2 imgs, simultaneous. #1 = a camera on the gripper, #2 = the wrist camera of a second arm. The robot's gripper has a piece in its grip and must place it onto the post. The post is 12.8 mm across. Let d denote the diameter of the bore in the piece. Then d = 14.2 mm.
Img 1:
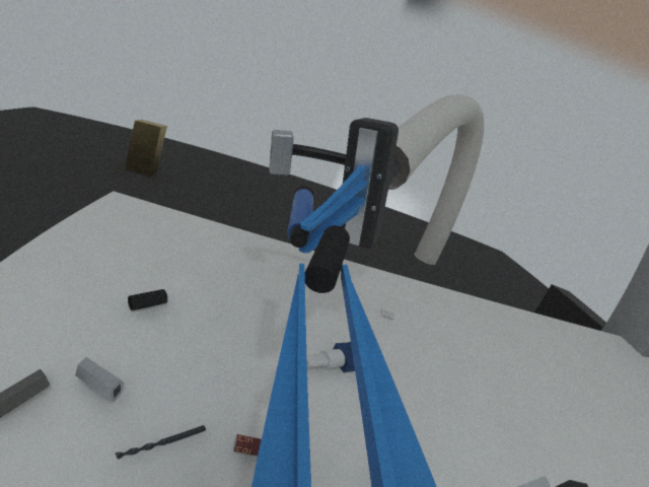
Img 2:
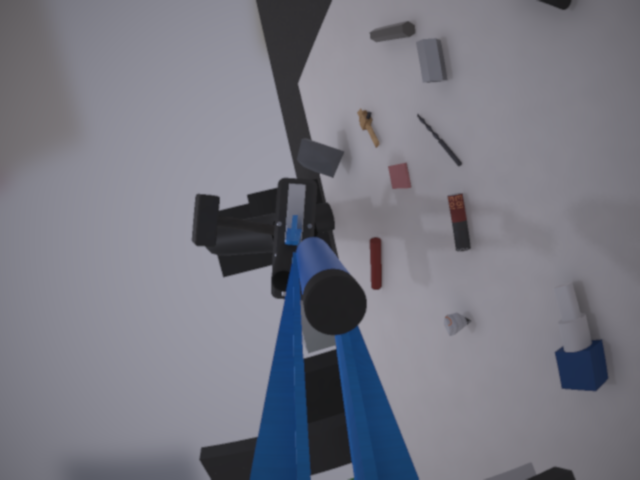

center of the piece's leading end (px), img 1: (336, 237)
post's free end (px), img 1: (298, 244)
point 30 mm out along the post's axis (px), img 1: (295, 270)
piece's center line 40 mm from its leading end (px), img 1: (320, 277)
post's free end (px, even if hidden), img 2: (310, 248)
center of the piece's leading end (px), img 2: (284, 280)
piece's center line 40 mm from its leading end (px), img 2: (288, 253)
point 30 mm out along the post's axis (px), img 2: (307, 240)
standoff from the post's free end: 13.2 mm
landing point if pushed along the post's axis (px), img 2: (283, 287)
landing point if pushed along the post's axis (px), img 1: (335, 227)
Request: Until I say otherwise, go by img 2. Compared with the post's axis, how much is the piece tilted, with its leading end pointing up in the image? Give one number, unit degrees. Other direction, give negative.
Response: -13
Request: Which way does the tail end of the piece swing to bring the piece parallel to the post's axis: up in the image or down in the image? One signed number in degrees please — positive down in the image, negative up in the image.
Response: 13
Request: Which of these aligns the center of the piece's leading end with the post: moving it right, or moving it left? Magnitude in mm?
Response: right, 15.2 mm
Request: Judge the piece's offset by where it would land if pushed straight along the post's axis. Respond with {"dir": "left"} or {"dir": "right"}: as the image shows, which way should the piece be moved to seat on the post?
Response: {"dir": "right"}
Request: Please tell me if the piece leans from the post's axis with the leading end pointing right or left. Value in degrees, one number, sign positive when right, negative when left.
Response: -4
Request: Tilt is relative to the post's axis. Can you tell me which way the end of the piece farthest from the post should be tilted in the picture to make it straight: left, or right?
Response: Left
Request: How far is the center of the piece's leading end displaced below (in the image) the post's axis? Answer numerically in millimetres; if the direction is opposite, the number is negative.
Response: 21.8
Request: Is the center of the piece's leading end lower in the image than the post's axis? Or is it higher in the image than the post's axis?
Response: lower
